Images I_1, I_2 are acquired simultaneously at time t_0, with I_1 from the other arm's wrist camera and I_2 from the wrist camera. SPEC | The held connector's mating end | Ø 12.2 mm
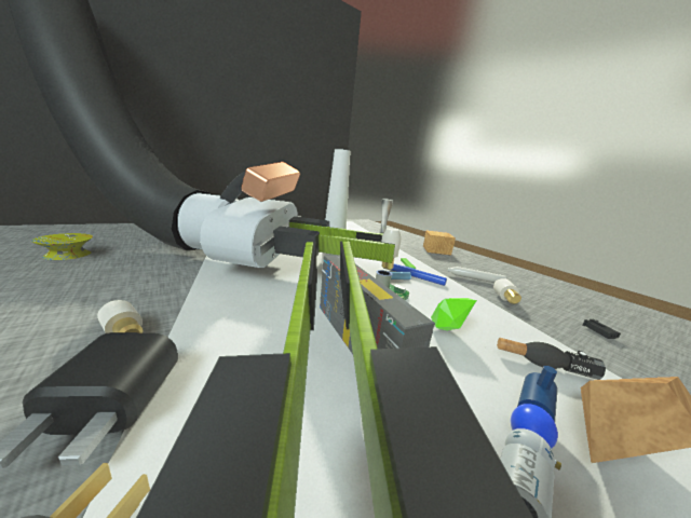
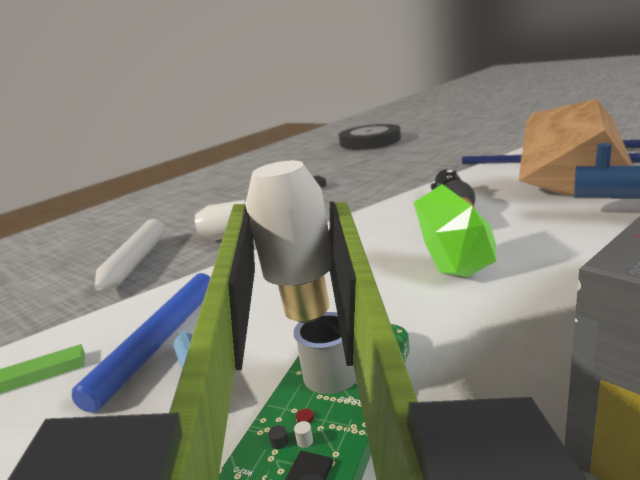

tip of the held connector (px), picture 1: (387, 268)
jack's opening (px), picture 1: (384, 272)
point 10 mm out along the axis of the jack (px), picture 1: (385, 263)
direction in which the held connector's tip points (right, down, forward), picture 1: [-0.10, 0.95, 0.29]
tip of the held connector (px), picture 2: (308, 313)
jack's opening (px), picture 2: (324, 328)
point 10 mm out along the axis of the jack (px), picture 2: (318, 296)
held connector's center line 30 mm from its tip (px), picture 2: (286, 208)
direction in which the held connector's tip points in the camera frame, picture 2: [0.17, 0.90, 0.40]
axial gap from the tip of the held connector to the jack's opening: 4 mm
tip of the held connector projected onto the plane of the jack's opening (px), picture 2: (310, 326)
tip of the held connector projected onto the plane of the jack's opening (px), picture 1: (386, 271)

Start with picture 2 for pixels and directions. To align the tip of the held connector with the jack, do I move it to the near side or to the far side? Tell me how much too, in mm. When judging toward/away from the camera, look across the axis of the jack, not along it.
near side, 2 mm

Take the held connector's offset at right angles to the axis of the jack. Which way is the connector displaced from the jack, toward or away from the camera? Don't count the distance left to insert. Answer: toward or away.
away

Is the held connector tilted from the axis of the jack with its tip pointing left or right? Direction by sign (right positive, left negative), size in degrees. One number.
2

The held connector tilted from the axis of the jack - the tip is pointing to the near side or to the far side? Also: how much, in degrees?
far side, 1 degree

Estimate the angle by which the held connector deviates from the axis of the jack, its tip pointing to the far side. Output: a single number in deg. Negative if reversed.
1

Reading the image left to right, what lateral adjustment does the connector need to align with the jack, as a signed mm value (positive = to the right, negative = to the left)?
+3 mm

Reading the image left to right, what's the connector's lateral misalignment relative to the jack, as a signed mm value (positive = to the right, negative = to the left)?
-3 mm

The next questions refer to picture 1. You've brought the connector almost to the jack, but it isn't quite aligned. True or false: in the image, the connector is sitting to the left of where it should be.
False
